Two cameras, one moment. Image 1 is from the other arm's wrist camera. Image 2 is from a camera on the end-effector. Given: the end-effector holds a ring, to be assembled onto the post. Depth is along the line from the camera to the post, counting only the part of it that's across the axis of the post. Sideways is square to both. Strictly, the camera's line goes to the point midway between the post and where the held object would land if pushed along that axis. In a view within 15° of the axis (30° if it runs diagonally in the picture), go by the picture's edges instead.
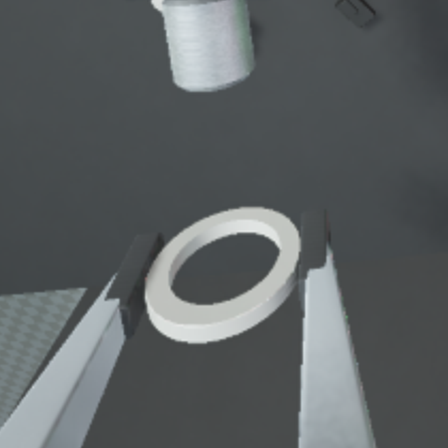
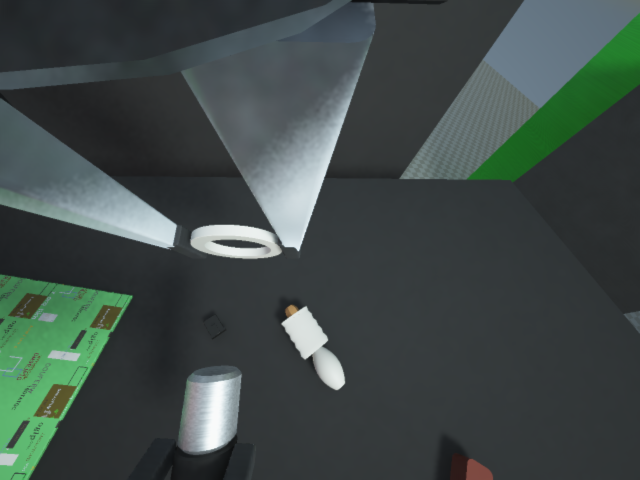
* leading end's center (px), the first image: [225, 257]
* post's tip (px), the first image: [216, 78]
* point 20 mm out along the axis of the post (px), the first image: [225, 142]
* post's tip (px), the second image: [216, 370]
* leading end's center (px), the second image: [239, 248]
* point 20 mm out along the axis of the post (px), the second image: [221, 323]
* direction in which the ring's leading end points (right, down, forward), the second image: [0.01, 0.95, -0.30]
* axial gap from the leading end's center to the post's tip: 57 mm
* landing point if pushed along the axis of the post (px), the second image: [226, 370]
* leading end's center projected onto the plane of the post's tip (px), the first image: [198, 80]
